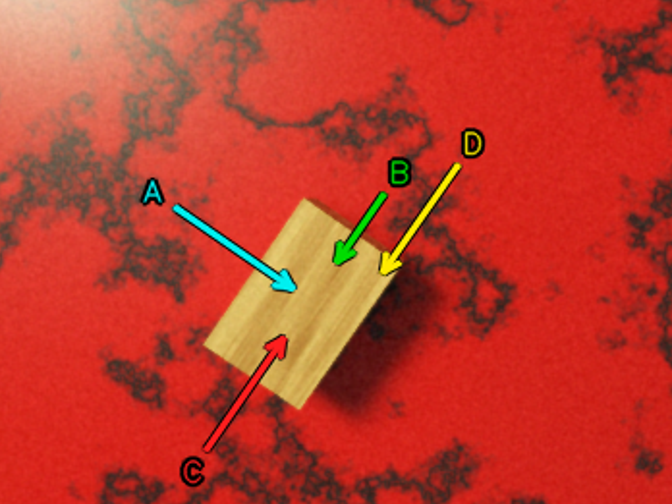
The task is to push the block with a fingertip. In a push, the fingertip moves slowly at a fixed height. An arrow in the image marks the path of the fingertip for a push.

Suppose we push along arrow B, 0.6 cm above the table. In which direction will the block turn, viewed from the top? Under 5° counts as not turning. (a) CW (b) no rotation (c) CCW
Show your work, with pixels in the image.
The push goes from (383, 195) to (337, 261).
In the image, it goes mostly down.
The center of mass is at (308, 300). Projected to the push's height, it's at (311, 297).
The push's line passes through the center of mass.
Pushing down, through the center of mass, slides it with almost no turn.
Answer: b
